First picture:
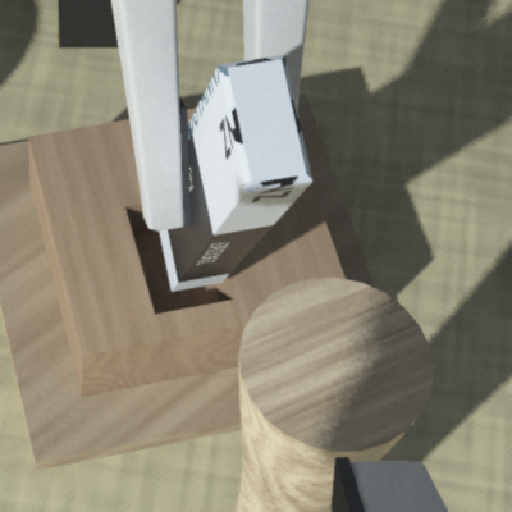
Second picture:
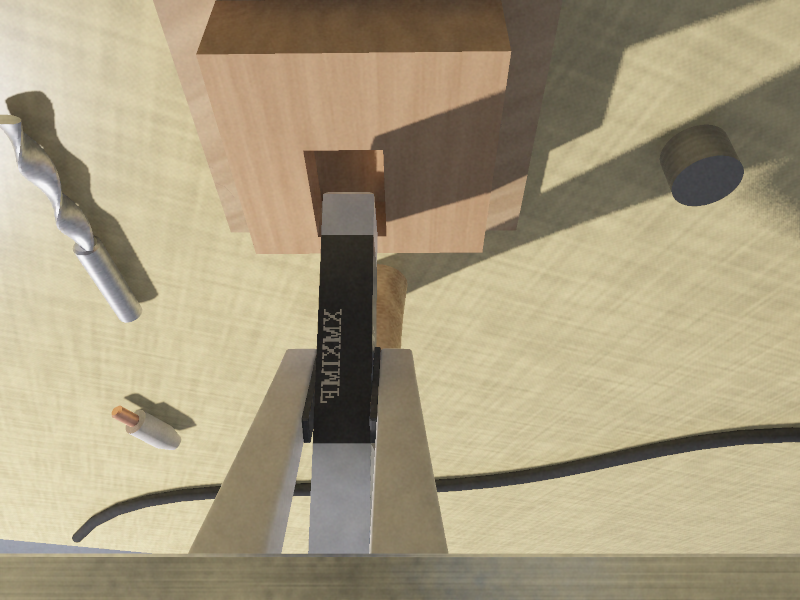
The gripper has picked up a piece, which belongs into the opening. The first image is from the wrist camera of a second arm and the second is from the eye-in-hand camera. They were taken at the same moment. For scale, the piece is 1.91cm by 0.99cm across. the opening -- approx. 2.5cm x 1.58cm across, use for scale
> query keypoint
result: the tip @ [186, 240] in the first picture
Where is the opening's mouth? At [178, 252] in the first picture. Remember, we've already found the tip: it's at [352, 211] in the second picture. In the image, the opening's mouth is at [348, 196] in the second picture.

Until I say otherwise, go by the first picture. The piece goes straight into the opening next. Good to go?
No. Tilt the piece's tail end 7 degrees left and 18 degrees away from the camera, pivoting on its tip. Then slide it straight in.
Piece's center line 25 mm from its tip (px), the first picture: [207, 208]
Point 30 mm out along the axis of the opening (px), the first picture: [191, 165]
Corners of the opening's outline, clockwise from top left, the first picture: [125, 207], [201, 193], [234, 299], [154, 314]
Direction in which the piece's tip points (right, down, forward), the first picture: [-0.09, 0.15, 0.98]
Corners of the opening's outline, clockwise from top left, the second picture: [303, 150], [383, 149], [386, 236], [318, 237]
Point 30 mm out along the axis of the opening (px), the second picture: [339, 310]
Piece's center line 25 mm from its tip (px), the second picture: [349, 326]
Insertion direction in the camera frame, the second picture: [0.00, -0.80, 0.60]
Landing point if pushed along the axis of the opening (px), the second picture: [353, 197]
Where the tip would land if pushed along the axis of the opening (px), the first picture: [184, 252]
